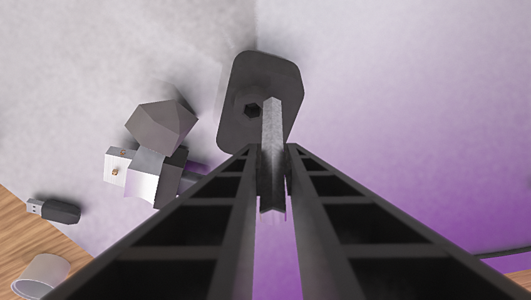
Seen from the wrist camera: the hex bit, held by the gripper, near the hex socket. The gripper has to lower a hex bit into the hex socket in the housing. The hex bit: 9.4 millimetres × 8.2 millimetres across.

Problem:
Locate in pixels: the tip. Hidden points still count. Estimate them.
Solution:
(272, 104)
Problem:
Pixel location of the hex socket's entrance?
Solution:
(252, 111)
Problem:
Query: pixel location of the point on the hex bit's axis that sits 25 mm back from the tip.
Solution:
(272, 137)
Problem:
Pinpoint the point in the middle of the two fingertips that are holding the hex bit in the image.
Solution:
(272, 154)
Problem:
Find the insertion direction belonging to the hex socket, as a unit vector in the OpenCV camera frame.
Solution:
[0.00, -0.60, 0.80]
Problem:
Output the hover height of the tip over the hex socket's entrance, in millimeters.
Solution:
12.0 mm
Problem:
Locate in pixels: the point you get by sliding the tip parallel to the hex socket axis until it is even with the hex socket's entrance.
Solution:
(271, 93)
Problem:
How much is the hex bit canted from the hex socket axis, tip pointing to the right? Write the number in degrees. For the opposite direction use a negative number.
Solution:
1
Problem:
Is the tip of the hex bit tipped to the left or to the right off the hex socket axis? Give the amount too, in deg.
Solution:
Right, 1 deg
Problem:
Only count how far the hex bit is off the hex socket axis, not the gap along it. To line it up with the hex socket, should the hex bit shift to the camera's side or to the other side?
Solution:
the other side
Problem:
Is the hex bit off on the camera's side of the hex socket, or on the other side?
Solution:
the camera's side
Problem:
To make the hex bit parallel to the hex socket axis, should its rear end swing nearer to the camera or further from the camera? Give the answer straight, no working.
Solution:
Nearer
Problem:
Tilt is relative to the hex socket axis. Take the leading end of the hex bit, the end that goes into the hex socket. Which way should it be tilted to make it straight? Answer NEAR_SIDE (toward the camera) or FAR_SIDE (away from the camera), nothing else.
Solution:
FAR_SIDE
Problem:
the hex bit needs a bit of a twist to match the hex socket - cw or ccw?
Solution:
cw
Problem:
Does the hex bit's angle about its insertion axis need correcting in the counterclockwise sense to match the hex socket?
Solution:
No.
